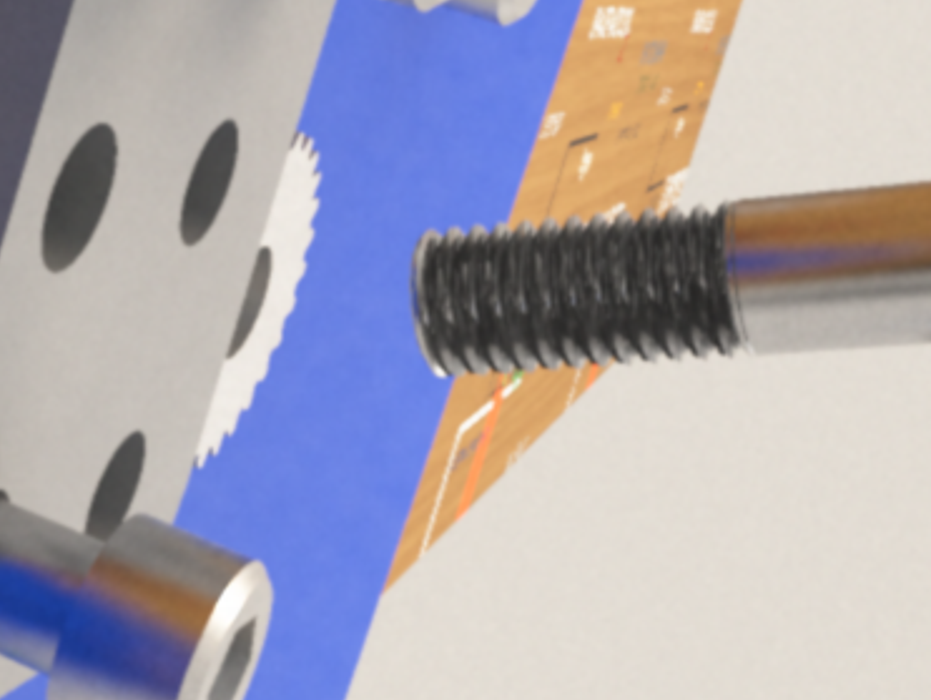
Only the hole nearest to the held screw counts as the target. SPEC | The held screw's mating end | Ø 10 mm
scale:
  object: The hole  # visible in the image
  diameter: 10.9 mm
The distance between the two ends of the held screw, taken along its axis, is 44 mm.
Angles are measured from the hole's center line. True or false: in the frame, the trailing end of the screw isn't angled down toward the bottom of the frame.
True
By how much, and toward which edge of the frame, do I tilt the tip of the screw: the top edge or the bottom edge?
24° toward the top edge
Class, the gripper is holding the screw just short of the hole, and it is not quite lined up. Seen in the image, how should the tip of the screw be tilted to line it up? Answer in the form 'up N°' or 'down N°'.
up 24°
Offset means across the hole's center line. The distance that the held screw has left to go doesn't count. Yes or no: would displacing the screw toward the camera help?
Yes
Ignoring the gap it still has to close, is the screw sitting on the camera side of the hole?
No
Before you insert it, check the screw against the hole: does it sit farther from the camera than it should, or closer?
Farther
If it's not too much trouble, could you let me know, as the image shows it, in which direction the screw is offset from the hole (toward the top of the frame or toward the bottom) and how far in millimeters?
Toward the top of the frame, 1.4 mm
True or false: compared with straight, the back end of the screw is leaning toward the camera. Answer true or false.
true
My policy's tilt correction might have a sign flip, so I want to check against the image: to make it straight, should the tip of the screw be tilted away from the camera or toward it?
The tip should be tilted toward the camera.
